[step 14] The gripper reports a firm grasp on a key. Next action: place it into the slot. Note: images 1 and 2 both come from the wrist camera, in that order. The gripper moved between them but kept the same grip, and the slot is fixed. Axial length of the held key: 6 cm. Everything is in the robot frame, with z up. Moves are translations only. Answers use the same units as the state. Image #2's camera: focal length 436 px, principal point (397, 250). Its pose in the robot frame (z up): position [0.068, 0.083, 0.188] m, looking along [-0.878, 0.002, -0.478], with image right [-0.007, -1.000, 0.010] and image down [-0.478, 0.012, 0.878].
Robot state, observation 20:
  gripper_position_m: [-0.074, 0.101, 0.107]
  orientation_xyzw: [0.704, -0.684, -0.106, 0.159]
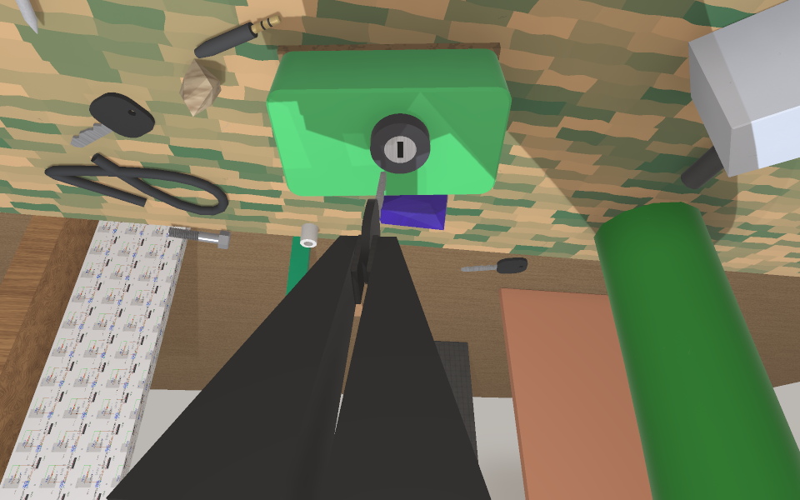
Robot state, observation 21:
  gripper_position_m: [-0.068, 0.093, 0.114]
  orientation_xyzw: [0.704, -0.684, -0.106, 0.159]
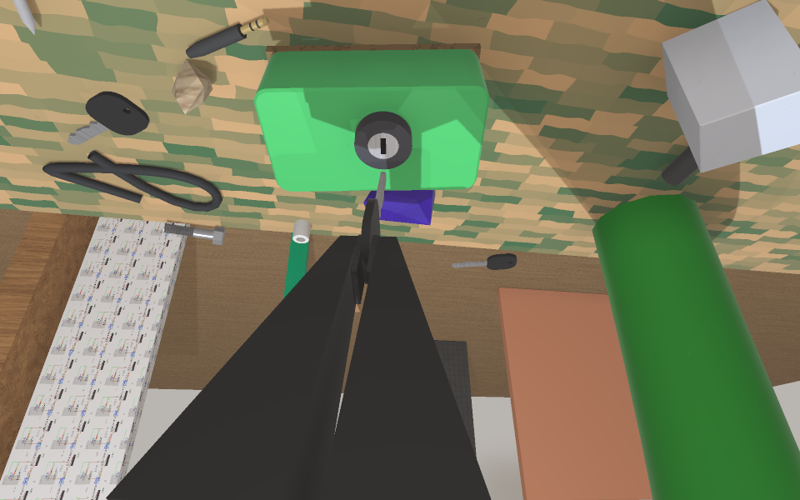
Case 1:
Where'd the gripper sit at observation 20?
[-0.074, 0.101, 0.107]
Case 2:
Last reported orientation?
[0.704, -0.684, -0.106, 0.159]
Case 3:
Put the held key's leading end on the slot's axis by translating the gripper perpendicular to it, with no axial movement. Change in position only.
[0.006, 0.000, -0.001]
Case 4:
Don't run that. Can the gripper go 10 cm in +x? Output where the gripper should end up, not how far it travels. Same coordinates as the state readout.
[0.032, 0.093, 0.114]
